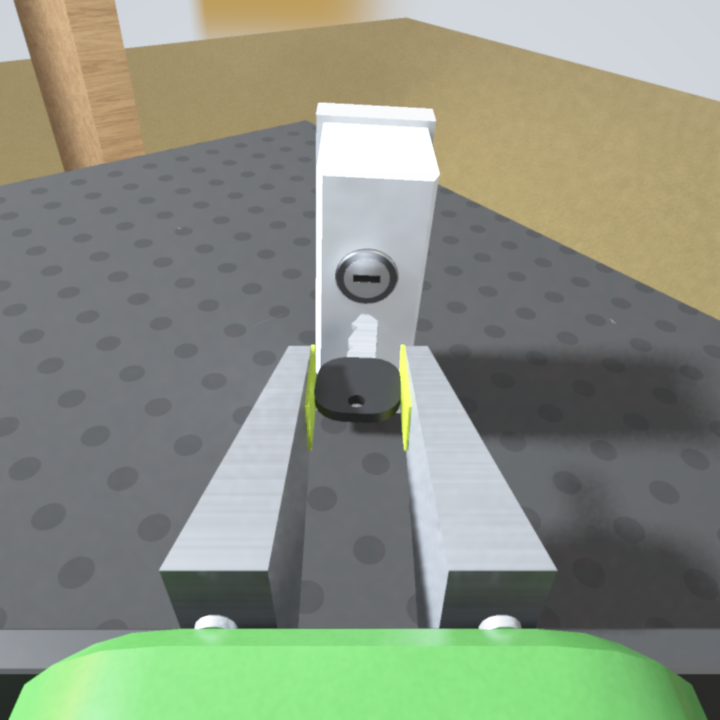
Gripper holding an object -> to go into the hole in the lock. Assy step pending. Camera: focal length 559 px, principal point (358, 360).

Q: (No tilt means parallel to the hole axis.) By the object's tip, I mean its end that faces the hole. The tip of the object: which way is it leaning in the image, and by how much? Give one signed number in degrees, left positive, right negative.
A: -3°
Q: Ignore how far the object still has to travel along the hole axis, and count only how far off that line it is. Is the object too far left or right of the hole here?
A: left
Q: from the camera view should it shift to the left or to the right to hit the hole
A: to the right
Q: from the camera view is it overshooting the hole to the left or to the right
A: to the left
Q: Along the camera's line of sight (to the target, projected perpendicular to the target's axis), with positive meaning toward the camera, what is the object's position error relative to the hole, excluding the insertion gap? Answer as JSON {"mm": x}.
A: {"mm": -4.5}
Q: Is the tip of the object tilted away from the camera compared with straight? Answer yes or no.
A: yes
